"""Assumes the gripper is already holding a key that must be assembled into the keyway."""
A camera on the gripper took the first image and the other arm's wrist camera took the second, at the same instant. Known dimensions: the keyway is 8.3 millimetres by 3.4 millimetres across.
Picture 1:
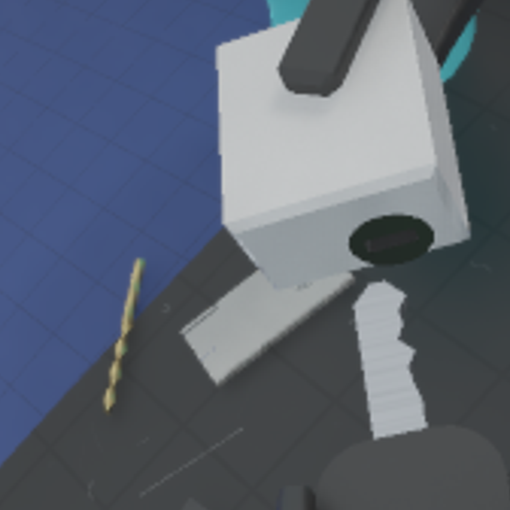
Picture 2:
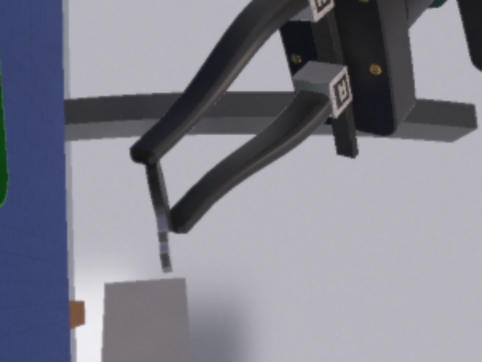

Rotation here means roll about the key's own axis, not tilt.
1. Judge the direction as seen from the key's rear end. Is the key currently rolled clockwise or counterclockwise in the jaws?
Counterclockwise
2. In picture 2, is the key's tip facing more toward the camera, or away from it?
Toward
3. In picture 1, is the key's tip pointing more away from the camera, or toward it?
Away
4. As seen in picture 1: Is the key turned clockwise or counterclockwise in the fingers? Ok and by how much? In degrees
Counterclockwise, 7.4°
